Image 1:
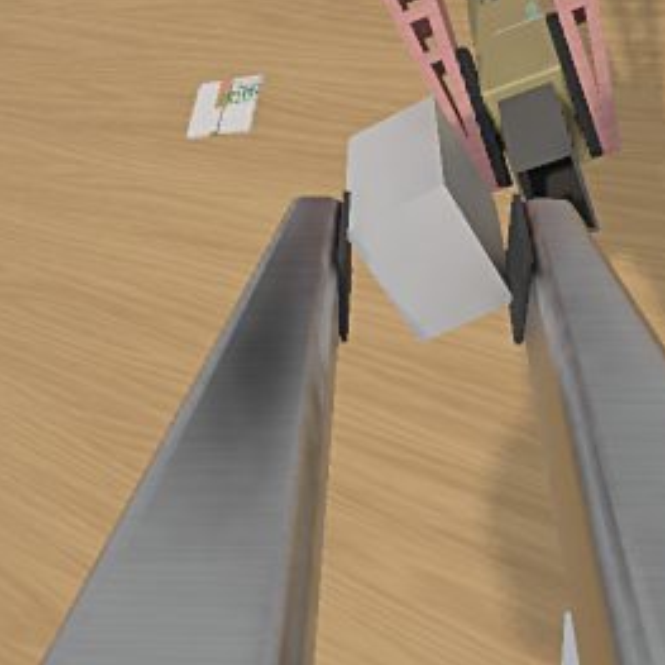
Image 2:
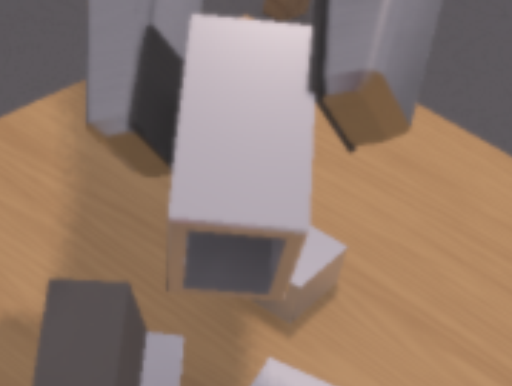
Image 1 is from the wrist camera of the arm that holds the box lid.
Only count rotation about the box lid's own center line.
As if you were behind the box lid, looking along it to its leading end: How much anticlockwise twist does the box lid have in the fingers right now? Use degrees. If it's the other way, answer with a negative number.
30
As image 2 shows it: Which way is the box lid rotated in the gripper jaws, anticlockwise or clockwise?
Clockwise
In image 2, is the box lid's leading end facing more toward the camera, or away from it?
Toward
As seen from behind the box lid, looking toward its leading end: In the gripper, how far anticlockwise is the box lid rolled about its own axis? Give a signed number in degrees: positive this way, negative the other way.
30
